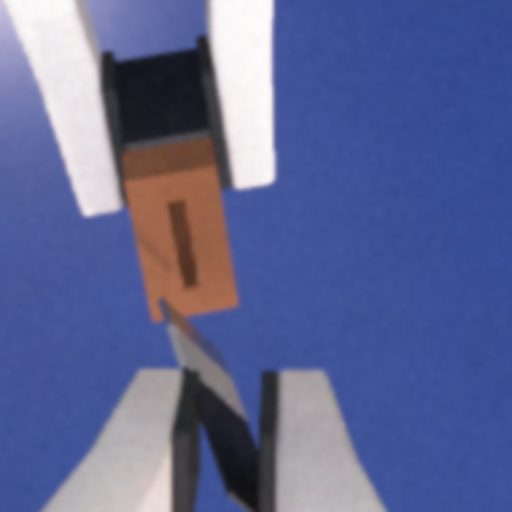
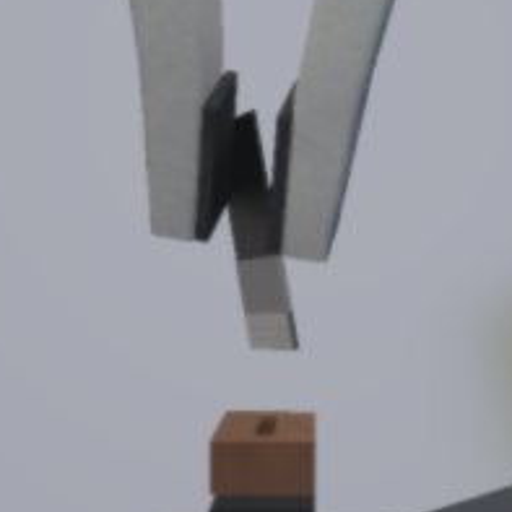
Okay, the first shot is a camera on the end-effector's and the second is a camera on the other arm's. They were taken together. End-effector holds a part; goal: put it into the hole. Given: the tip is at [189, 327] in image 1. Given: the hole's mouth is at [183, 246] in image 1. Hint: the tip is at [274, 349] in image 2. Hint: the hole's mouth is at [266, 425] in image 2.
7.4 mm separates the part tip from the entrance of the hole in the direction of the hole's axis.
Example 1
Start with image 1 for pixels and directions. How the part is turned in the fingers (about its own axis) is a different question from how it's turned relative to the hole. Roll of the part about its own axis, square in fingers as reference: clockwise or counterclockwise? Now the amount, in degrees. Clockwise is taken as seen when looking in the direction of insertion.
32° counterclockwise
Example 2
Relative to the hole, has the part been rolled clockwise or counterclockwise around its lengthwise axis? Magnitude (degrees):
26° counterclockwise
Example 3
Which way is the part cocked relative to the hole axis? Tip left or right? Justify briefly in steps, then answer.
Tip at [189, 327]
20 mm back along its center line: [244, 473]
If it were straight, that would be at [208, 484]
The difference has a component of 37.1 px right
At about 10.45 px/mm, that's 37.1 / 10.45 = 3.6 mm
Its rear end leans asin(3.6 / 20) = 10° that way, so its tip points left
Answer: left
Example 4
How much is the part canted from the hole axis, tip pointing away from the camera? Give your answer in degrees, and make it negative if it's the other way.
1
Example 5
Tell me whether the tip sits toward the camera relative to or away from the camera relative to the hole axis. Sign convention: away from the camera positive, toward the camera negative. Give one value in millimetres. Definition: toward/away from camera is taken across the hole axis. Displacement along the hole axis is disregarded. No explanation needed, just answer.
4.8
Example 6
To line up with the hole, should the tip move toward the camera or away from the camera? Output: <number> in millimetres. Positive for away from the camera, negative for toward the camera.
-4.8
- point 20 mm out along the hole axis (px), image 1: [200, 388]
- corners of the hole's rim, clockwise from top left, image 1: [168, 204], [183, 202], [198, 286], [183, 289]
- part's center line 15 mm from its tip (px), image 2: [250, 213]
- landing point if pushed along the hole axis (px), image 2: [273, 418]
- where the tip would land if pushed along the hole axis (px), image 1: [184, 278]
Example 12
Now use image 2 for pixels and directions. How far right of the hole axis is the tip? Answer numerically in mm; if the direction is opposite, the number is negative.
0.8
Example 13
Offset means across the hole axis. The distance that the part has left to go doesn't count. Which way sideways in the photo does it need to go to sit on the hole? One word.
left
